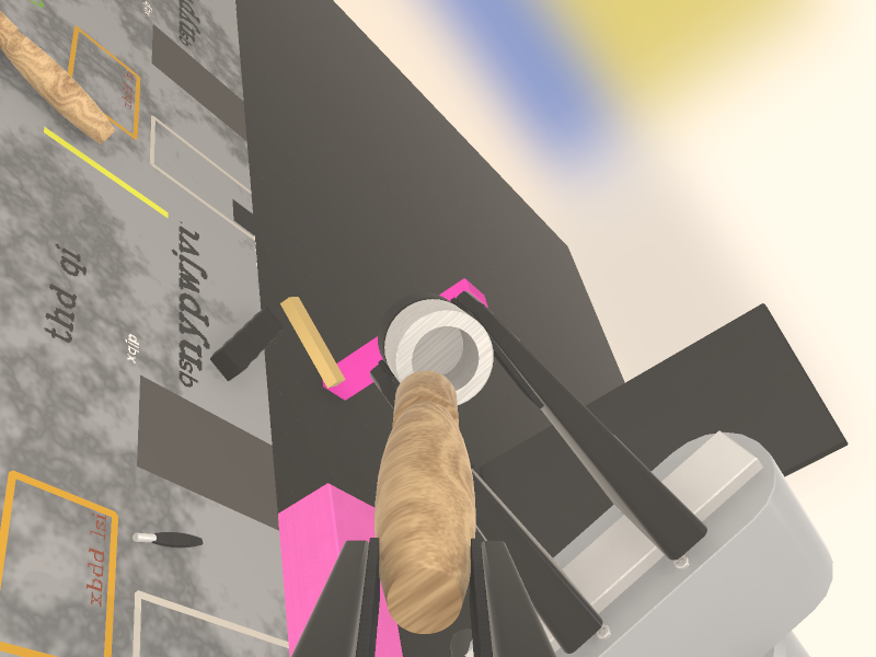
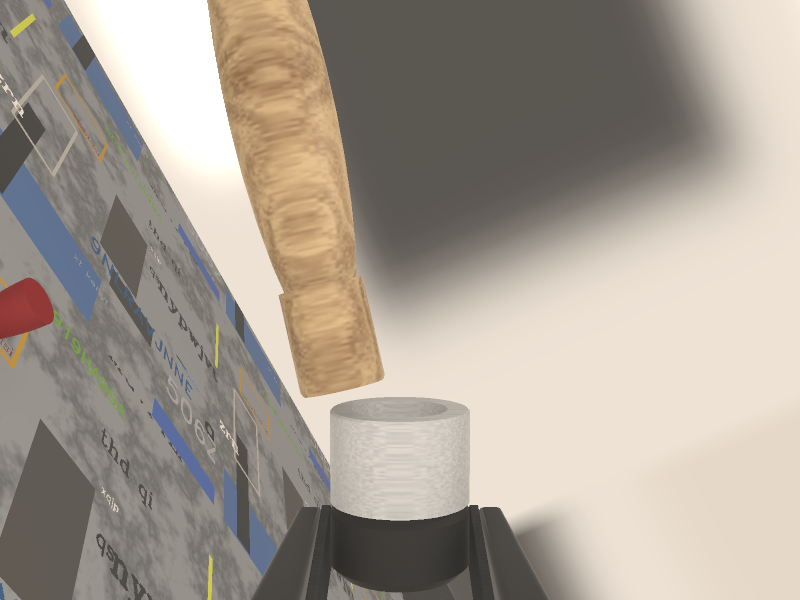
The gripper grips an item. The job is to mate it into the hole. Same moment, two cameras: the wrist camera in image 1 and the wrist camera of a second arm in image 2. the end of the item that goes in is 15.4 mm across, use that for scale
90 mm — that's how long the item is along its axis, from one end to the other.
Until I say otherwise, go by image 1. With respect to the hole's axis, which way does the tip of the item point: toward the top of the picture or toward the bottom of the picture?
up
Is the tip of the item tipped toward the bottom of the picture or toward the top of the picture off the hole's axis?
up
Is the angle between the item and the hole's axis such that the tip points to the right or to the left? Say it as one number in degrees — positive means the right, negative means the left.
13
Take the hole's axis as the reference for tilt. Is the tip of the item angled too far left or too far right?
Too far right
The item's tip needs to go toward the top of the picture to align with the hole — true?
yes
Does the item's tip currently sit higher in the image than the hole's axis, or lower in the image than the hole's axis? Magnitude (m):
lower, 0.009 m
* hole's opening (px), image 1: (445, 360)
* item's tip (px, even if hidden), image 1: (426, 398)
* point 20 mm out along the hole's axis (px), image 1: (465, 380)
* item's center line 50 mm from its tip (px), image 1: (425, 488)
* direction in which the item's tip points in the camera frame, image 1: [-0.01, -0.29, 0.96]
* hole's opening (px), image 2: (400, 408)
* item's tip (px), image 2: (343, 387)
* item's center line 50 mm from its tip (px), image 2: (282, 116)
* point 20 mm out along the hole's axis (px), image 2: (400, 299)
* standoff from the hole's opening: 0.004 m
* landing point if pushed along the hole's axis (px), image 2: (343, 411)
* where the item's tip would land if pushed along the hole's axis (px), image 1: (422, 393)
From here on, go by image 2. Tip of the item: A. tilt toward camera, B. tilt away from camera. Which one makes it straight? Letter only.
B
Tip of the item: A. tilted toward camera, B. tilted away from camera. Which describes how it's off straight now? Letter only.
A
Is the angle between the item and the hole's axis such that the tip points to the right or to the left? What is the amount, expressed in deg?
right, 13°
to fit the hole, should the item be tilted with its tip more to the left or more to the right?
left
